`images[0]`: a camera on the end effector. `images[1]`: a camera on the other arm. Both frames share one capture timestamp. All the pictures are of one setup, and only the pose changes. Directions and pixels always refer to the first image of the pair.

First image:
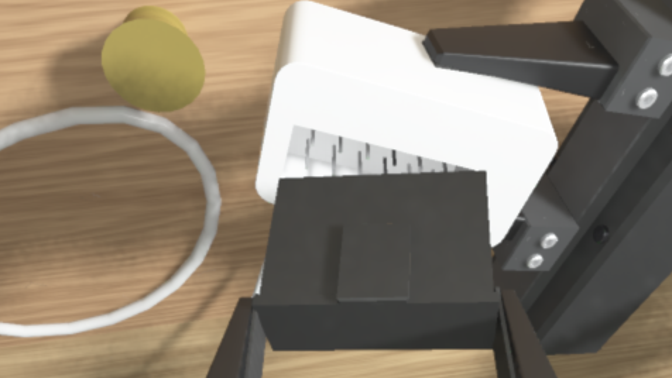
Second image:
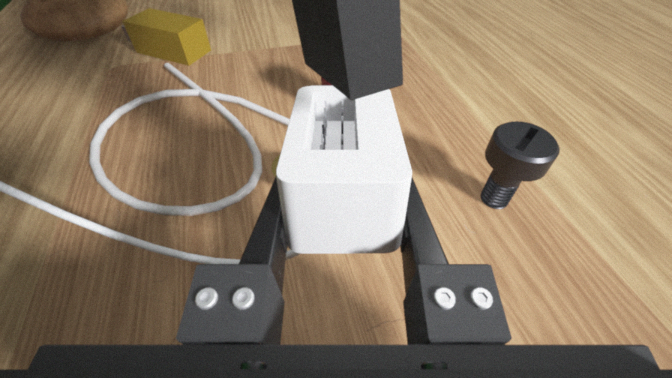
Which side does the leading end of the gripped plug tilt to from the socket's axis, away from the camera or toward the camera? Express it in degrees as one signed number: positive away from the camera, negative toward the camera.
-7.3
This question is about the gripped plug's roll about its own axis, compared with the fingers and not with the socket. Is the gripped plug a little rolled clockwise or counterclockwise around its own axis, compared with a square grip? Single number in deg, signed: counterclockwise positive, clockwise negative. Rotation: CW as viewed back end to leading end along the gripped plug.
4.4
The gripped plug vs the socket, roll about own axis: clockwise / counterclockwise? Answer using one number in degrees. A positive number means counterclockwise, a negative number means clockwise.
22.2
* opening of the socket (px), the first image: [377, 177]
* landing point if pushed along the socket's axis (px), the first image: [382, 159]
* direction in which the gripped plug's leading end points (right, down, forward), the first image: [0.05, -0.86, 0.50]
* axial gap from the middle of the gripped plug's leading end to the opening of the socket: 1.3 cm

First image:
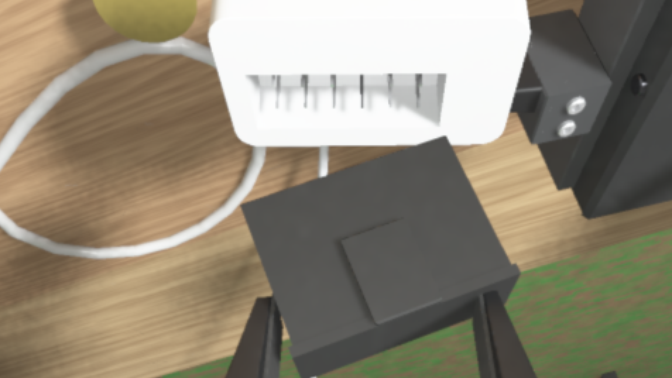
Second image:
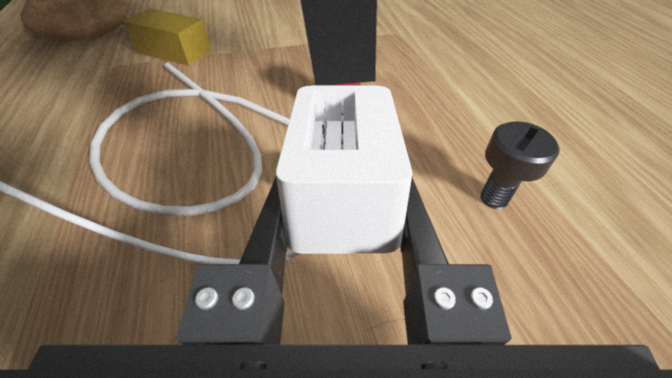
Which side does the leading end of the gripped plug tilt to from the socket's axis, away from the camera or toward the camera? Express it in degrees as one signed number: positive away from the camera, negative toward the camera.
-3.2
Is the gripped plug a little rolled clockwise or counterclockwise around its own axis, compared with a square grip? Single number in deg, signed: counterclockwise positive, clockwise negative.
-0.7
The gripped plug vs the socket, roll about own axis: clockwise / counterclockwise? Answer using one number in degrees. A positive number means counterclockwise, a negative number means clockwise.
1.2
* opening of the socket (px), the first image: [347, 102]
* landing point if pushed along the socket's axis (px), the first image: [346, 90]
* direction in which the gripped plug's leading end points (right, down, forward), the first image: [-0.37, -0.89, 0.28]
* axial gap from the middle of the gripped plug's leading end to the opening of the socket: 2.4 cm
